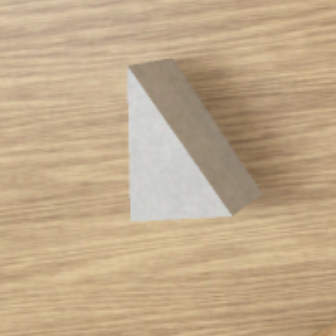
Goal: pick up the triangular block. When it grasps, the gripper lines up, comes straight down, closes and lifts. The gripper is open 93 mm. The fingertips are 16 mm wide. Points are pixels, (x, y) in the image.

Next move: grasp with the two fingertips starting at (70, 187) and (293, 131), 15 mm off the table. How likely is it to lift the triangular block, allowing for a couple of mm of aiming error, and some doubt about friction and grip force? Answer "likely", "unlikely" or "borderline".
likely
